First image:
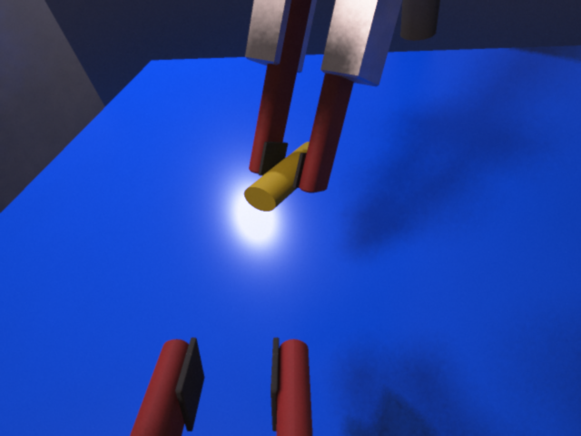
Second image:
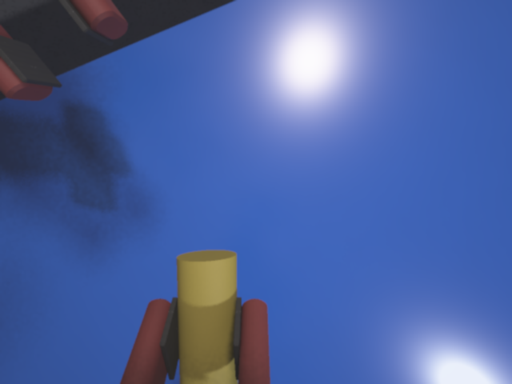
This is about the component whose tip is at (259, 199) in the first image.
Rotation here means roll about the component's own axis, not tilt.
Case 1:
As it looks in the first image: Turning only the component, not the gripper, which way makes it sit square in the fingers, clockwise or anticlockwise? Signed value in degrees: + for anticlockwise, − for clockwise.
-15
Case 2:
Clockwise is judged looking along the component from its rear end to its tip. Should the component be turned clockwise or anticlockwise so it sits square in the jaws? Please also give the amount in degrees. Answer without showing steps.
15° anticlockwise
